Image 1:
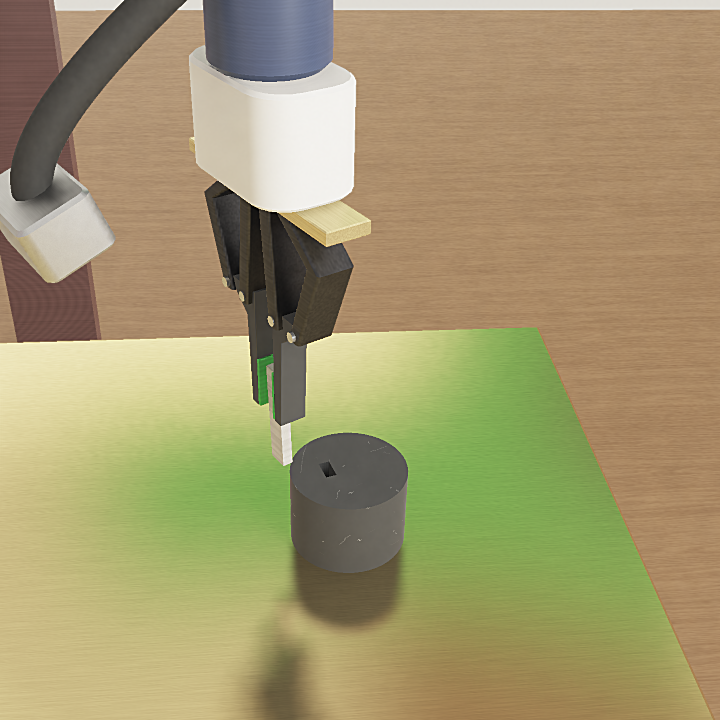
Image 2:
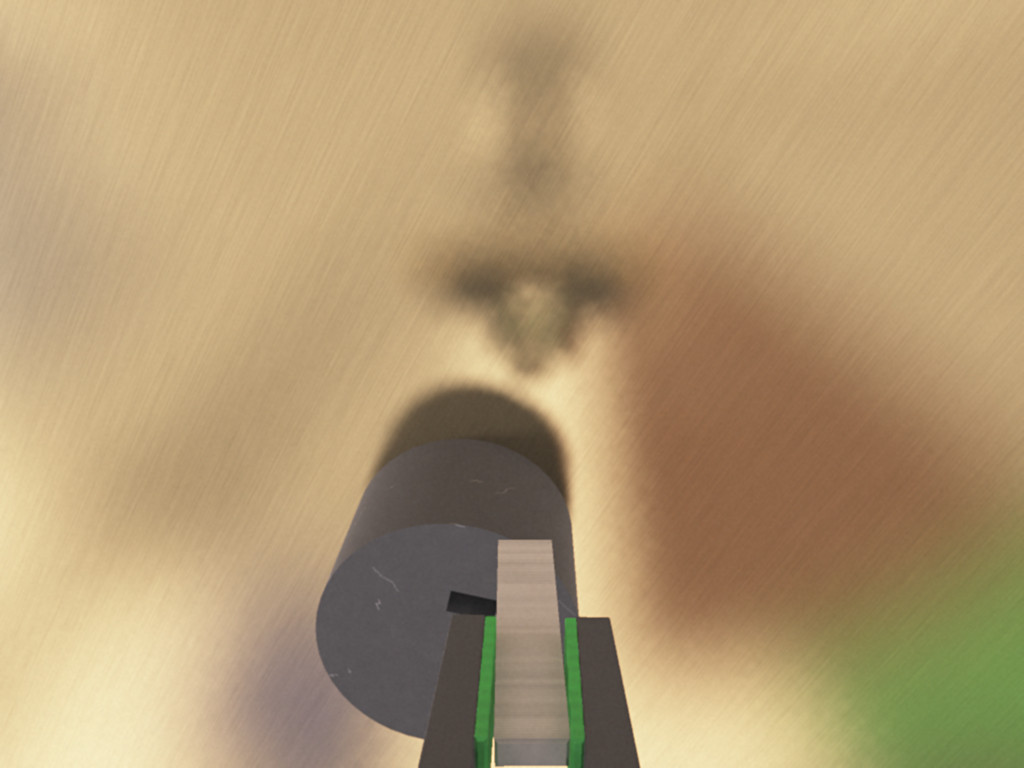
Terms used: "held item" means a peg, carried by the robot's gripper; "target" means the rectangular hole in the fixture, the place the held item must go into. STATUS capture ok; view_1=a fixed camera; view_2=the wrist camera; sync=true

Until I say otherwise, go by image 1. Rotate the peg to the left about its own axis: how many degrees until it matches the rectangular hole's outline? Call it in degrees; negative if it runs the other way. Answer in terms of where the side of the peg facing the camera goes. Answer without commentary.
13
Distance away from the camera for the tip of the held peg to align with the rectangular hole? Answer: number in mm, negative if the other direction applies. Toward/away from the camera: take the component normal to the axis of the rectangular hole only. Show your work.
Image 1: tip at [282, 459], rectangular hole at [327, 469]
Image 2: tip at [524, 549], rectangular hole at [472, 606]
Let g be the gap along the axis, d the offset away from image 1's camera, and s the offset to the right in image 1
s ≈ -21.4 mm
In image 1 it looks 4.6 mm out along the axis: 0.77 g + 0.64 d + 0.02 s = 4.6
In image 2 it looks 8.7 mm across the axis (right is positive): 0.9 d - 0.43 s = 8.7
Solving: g = 7.0 mm, d = -0.6 mm
So: 0.6
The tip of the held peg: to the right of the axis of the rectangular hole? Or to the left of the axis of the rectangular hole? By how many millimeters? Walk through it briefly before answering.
Tip at [282, 459], rectangular hole at [327, 469]
Gap along the axis ≈ 7.1 mm
Pushed straight in, it lands at [282, 470]
Its miss has a component of 44.9 px to the left
Scale that way ≈ 2.1 px/mm
Offset = 44.9 / 2.1 = 21.4 mm
So: left, 21.4 mm
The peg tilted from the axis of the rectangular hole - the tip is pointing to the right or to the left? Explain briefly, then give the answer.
Tip at [282, 459]
10 mm back along its center line: [281, 442]
If it were straight, that would be at [281, 442]
The difference has a component of 0.7 px to the left
At about 2.15 px/mm, that's 0.7 / 2.15 = 0.3 mm
Its tail end leans asin(0.3 / 10) = 2° that way, so its tip points to the right
So: right
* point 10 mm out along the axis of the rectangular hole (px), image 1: [327, 453]
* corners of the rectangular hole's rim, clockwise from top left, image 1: [318, 463], [328, 461], [336, 474], [326, 477]
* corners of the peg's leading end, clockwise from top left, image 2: [500, 540], [548, 540], [548, 558], [501, 558]
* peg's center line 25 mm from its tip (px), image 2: [527, 630]
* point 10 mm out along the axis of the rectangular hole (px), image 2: [469, 636]
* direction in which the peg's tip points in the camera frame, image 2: [0.00, -0.34, 0.94]
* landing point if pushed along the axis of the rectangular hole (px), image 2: [525, 530]
